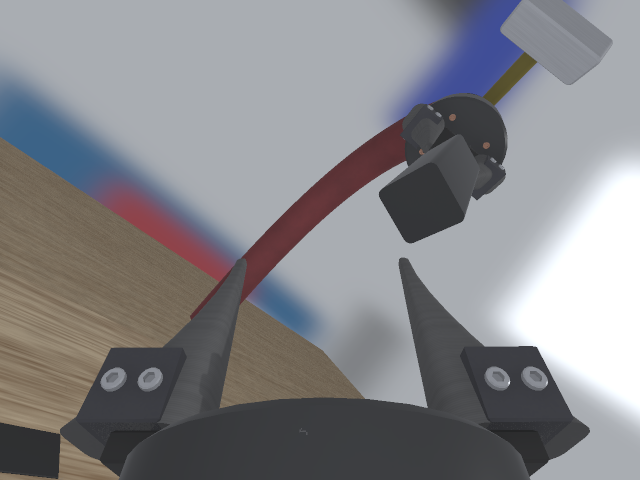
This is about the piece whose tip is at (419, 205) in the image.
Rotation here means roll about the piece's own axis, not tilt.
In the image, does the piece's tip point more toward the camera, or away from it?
Toward
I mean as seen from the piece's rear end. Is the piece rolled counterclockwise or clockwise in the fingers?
Counterclockwise
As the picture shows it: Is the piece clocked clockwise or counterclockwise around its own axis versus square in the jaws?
Clockwise
